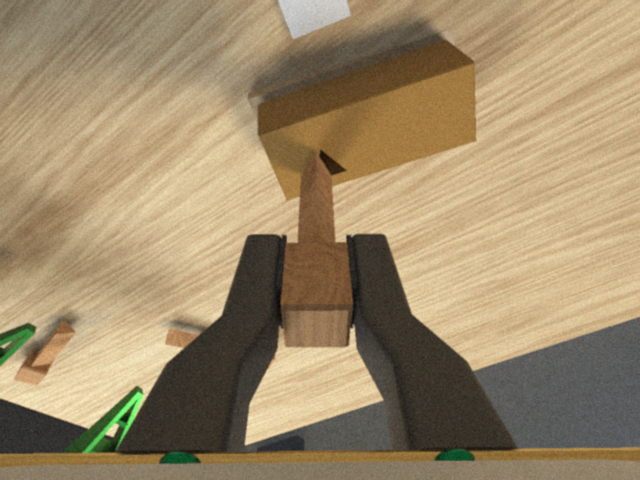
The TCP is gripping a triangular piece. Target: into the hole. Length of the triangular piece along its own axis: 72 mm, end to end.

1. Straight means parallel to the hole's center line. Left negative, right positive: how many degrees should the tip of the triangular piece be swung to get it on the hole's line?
-6°
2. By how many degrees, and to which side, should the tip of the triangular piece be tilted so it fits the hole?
6° to the left
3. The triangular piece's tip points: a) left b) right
b
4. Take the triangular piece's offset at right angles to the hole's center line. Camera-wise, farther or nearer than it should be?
Nearer
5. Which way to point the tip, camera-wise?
Toward the camera.
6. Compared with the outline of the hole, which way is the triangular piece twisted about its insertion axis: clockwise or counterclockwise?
It's twisted clockwise.
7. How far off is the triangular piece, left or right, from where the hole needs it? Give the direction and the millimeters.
3.8 mm left
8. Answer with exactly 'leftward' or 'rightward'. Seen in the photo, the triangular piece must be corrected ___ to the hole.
rightward
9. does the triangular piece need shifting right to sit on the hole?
yes
